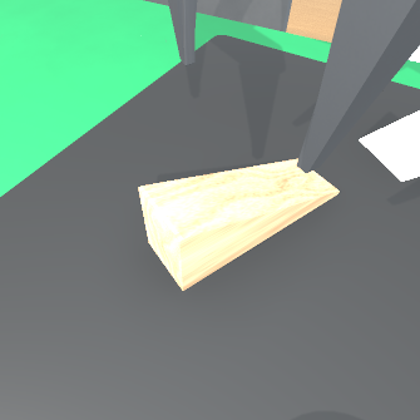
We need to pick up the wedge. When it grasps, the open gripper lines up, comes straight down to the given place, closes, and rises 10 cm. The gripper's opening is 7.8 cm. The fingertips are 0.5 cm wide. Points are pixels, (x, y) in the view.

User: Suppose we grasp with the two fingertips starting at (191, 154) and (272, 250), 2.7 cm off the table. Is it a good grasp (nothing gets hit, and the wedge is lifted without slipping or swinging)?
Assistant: Yes.
